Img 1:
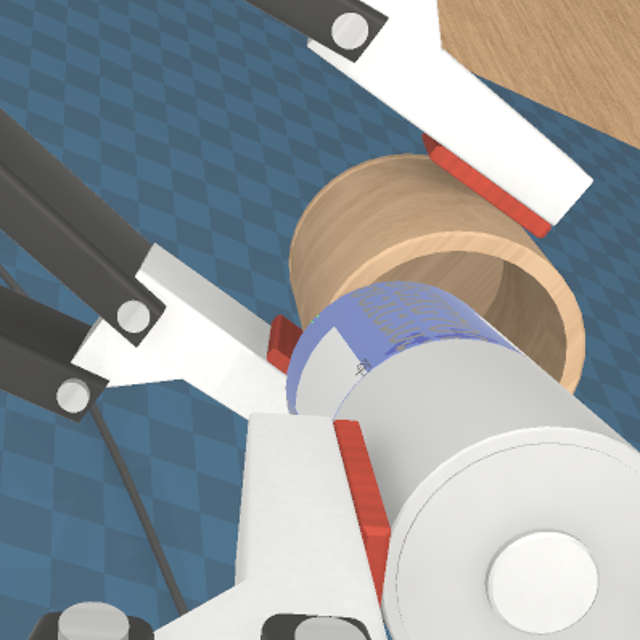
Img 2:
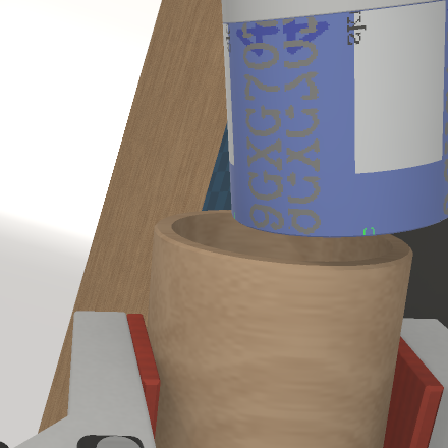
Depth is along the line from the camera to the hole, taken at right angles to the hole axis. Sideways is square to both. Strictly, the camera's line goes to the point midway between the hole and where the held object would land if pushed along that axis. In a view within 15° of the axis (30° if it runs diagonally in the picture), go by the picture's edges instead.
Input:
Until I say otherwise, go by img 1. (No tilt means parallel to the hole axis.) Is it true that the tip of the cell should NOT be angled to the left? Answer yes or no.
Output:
yes

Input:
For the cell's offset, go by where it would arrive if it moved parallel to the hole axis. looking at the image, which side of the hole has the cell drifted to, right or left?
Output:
left

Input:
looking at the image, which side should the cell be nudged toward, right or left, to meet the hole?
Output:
right

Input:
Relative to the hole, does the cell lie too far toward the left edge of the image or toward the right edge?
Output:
It lies too far toward the left edge.

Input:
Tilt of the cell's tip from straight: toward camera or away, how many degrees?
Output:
Away, 5.7°

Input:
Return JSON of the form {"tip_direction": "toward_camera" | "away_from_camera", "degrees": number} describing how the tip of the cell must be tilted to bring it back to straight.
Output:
{"tip_direction": "toward_camera", "degrees": 5.7}
